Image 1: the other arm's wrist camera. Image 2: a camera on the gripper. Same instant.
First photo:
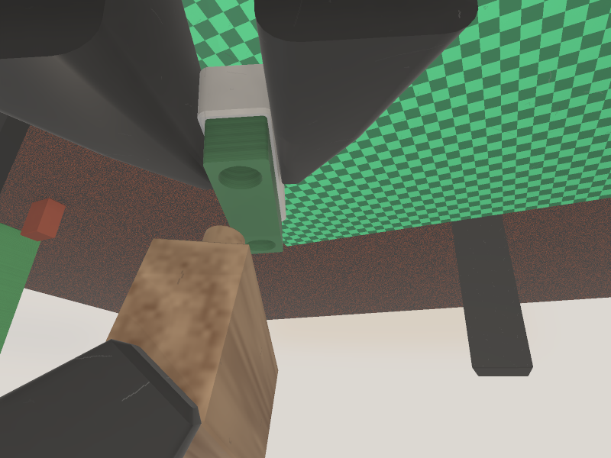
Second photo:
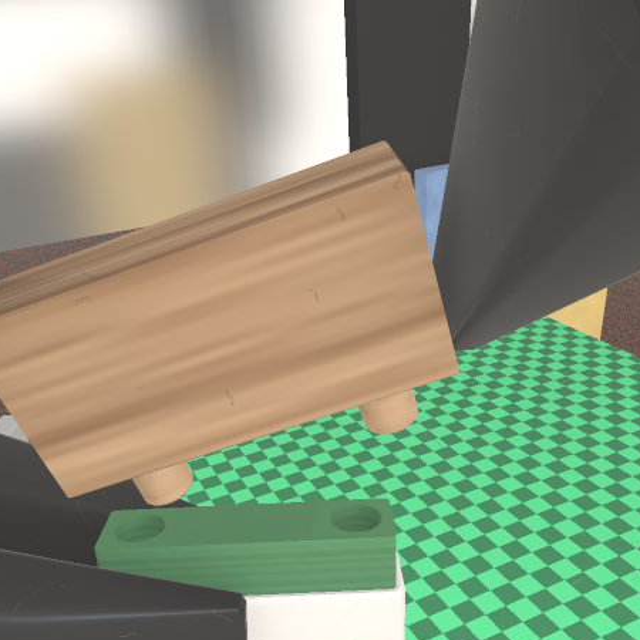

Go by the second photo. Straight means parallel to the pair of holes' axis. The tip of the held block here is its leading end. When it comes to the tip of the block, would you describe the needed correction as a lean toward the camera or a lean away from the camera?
Toward
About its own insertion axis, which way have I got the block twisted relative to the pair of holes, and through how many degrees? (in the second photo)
Counterclockwise, through 1.9 degrees.
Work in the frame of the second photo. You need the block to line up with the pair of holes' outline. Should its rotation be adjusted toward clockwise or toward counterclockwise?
It should be adjusted toward clockwise.
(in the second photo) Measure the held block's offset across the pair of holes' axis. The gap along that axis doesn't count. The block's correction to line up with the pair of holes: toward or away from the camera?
Away
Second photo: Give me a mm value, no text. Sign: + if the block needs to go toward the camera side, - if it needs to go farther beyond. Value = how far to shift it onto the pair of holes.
-5
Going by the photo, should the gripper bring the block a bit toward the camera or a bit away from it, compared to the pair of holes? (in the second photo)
A bit away from the camera, 5 mm.
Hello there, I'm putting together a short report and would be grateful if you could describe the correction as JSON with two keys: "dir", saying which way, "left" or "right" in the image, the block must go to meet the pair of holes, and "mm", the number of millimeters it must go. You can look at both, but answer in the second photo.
{"dir": "left", "mm": 6}
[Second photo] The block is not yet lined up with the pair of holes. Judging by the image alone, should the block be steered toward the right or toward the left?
Toward the left
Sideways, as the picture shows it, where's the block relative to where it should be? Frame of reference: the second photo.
Too far right
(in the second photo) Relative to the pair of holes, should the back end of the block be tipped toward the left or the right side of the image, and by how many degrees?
Toward the right side, 16.7 degrees
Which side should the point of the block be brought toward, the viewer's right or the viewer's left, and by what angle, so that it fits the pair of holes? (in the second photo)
The viewer's left, 16.7°
